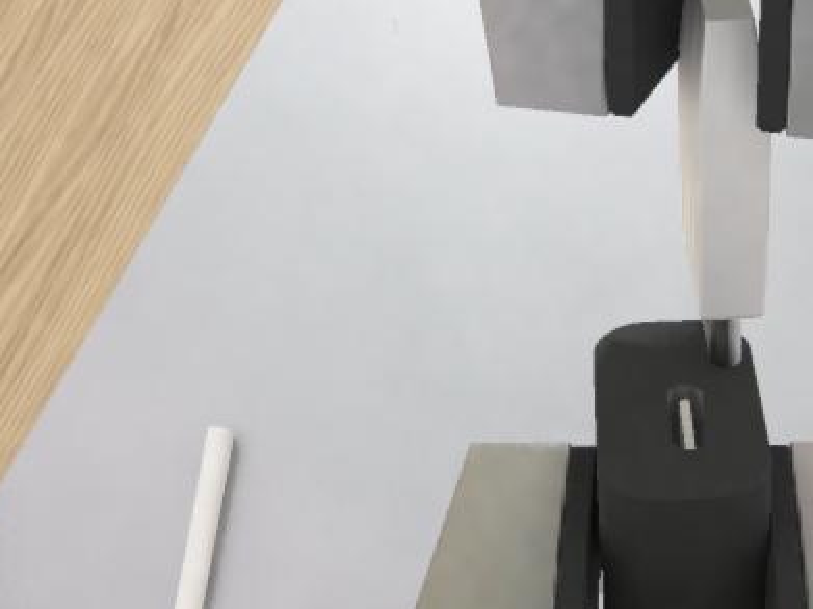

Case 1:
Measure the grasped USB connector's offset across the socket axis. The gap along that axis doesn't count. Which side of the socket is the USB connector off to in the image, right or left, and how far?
Right, 2.6 mm
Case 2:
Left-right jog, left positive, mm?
2.6 mm
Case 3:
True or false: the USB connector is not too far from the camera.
False
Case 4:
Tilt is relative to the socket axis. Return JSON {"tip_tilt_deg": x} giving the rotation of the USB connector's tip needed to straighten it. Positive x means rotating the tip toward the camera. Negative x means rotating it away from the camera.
{"tip_tilt_deg": 5}
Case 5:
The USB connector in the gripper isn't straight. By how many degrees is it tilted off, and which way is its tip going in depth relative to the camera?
5°, tip away from the camera
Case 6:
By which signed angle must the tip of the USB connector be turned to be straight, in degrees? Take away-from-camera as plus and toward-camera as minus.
-5°
